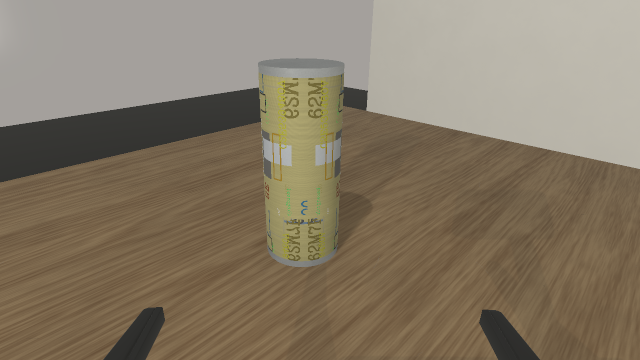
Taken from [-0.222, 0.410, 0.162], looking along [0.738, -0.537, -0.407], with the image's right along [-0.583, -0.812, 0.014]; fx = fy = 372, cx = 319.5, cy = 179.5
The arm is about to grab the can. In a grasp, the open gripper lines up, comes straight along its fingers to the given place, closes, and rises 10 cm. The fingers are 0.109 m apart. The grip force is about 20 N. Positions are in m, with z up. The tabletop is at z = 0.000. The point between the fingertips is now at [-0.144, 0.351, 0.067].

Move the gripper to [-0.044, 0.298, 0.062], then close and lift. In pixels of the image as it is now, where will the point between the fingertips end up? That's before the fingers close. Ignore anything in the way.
[297, 187]

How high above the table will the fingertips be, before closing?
0.062 m

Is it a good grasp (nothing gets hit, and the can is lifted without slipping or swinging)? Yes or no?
No
